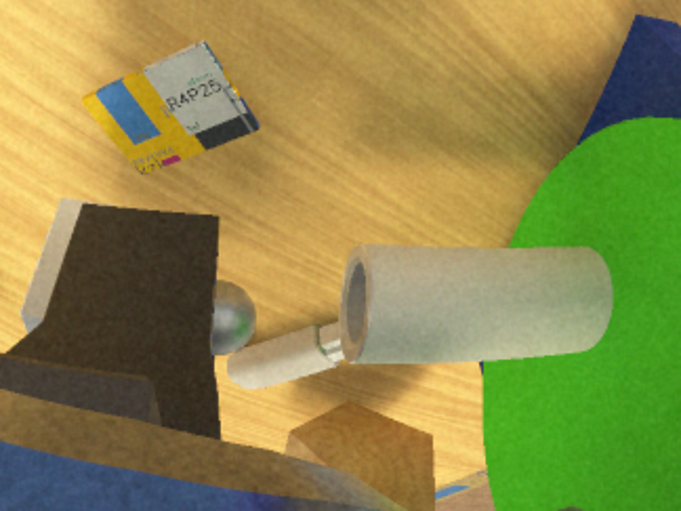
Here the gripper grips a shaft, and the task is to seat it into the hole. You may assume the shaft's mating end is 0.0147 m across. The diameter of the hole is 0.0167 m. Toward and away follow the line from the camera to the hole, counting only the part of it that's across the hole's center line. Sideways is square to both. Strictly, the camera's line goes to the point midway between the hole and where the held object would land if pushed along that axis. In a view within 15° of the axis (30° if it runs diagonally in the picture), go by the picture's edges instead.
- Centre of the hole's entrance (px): [353, 303]
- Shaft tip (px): [255, 321]
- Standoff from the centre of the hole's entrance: 19 mm
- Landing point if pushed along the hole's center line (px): [353, 327]

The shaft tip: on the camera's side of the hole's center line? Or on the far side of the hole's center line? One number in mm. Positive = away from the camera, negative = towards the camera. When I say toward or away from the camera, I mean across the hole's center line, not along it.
-2

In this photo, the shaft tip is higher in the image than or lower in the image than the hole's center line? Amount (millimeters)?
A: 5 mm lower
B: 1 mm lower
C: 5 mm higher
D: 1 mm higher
A

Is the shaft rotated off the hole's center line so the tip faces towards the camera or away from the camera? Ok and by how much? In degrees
0°
